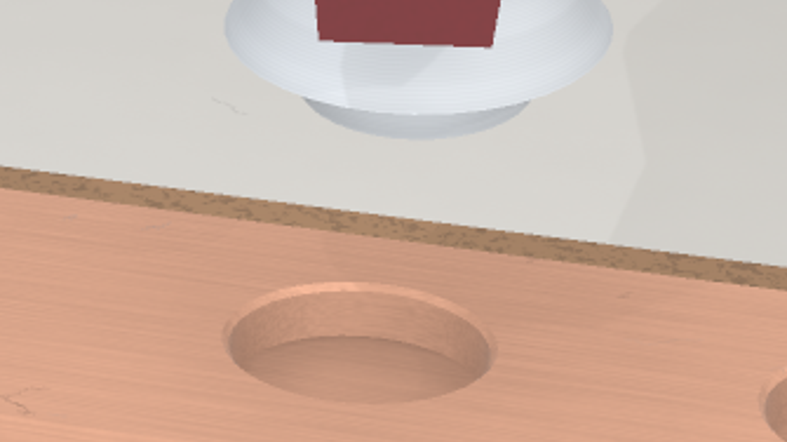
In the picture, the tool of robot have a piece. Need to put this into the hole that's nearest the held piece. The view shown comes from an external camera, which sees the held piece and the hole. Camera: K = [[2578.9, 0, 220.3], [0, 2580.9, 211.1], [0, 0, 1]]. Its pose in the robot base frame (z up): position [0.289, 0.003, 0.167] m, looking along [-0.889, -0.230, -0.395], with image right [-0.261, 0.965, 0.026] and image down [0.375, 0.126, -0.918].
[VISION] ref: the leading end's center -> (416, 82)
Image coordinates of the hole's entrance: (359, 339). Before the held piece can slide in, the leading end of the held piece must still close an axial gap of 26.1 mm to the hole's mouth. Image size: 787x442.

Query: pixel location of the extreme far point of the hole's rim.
(363, 285)
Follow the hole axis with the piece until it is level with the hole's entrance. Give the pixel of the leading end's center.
(402, 317)
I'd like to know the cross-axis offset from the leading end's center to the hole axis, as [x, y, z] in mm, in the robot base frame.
[6.7, -3.2, 0.0]
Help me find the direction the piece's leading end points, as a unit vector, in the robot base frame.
[-0.13, 0.01, -0.99]
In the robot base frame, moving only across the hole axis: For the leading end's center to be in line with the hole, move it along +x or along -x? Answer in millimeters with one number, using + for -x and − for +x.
-6.7
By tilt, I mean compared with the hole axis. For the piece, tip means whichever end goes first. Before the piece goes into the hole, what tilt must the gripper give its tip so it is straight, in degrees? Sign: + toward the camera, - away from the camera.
+7.3°
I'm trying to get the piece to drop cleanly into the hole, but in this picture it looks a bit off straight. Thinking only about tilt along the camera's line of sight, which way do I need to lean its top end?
Away from the camera
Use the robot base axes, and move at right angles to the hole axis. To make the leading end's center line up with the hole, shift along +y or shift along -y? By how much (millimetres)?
-y, 3.2 mm
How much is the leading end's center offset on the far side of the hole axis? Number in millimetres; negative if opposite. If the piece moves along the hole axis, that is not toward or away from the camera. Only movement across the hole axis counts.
6.0
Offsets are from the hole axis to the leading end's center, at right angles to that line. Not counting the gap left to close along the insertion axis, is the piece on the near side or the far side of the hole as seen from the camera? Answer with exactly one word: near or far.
far
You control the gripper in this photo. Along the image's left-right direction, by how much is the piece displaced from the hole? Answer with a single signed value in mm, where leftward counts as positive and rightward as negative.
-4.3 mm
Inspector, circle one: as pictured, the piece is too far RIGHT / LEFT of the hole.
Right
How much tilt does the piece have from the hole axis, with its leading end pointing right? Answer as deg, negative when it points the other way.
2.1
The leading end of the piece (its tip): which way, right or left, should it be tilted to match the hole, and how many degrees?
Left, 2.1°
